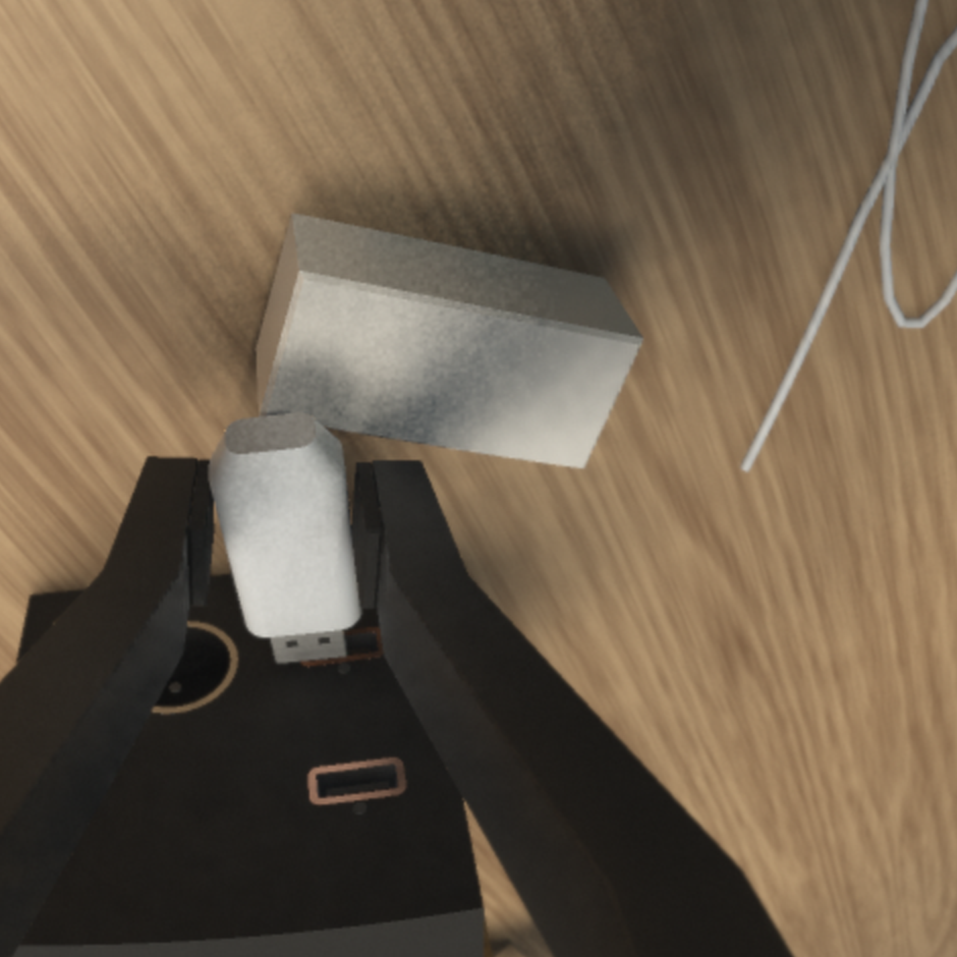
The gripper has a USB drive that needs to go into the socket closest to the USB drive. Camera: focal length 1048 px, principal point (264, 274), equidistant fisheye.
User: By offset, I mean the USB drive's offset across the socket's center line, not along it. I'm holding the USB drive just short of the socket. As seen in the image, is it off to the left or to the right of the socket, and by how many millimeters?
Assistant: To the left, 5.3 mm
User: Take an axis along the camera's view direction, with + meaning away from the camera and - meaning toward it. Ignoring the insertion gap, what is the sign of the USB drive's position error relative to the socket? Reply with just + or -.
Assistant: -
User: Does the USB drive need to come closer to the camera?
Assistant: No.
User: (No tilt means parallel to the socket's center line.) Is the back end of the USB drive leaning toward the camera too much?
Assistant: Yes
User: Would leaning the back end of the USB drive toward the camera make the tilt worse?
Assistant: Yes
